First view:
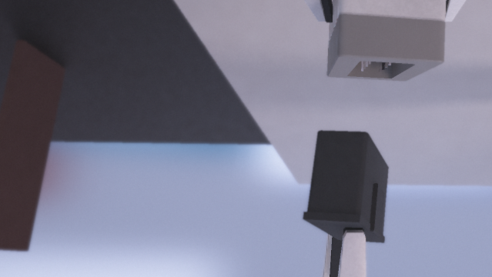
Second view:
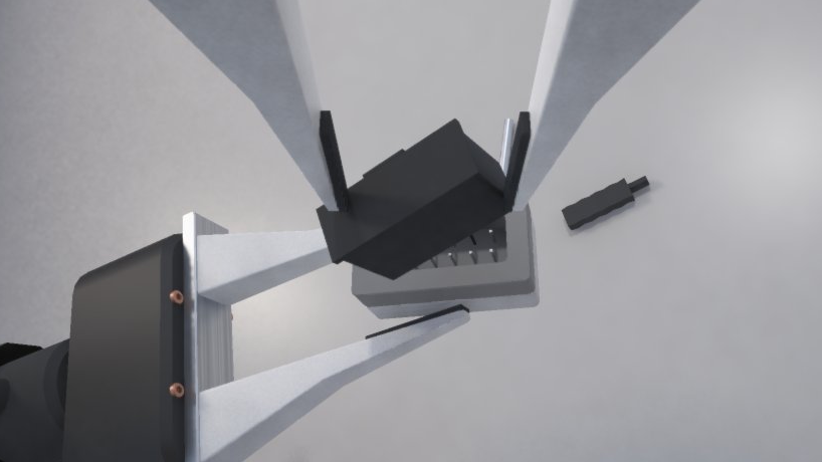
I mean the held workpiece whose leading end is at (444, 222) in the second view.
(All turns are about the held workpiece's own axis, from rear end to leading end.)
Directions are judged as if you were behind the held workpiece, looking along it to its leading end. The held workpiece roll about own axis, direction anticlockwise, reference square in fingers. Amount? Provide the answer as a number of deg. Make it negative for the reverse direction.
21
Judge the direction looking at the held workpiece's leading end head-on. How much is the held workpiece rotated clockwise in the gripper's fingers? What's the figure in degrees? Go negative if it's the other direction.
21
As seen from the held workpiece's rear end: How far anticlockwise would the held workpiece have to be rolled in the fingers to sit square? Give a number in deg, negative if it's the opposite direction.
-21
